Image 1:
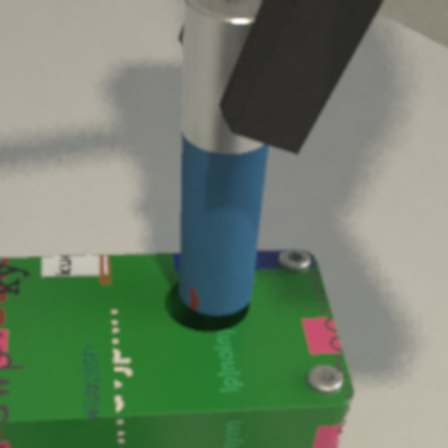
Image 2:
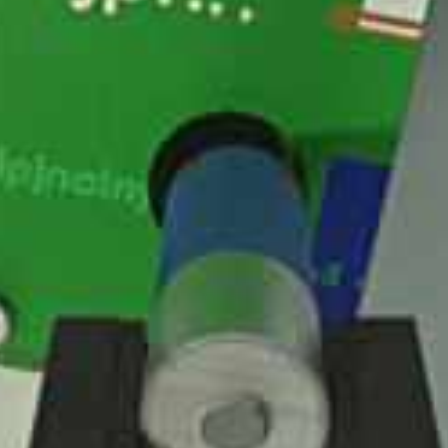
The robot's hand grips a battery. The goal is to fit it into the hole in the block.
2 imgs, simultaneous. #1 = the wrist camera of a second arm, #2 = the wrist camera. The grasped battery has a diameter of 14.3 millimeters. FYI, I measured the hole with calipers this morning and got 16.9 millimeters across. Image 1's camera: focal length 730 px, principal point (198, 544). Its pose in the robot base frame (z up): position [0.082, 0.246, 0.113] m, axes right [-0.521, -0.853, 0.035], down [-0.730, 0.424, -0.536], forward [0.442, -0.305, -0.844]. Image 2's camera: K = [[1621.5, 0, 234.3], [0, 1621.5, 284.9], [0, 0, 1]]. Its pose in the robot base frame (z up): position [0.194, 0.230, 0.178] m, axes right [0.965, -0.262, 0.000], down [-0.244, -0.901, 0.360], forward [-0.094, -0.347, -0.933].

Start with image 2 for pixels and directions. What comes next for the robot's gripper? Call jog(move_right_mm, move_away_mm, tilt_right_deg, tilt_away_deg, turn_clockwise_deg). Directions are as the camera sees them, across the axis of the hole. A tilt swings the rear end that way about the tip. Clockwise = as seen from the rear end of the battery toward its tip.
jog(-0.8, -1.8, 0, 0, 0)

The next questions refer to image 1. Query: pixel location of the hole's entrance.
(207, 303)

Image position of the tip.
(215, 292)

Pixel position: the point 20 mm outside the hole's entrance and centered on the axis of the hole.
(212, 210)

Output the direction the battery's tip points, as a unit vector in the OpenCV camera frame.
[-0.04, 0.54, 0.84]

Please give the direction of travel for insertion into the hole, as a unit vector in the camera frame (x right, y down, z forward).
[-0.04, 0.54, 0.84]

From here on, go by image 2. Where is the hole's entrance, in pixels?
(227, 189)

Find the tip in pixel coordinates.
(234, 211)

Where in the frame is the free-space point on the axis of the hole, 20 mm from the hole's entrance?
(226, 254)

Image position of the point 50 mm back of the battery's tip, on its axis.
(234, 422)

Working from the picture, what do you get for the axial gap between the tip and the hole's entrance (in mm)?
1.7 mm

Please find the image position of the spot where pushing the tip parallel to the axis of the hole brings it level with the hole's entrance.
(234, 206)

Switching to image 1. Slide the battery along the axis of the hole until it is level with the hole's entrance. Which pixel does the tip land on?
(214, 299)
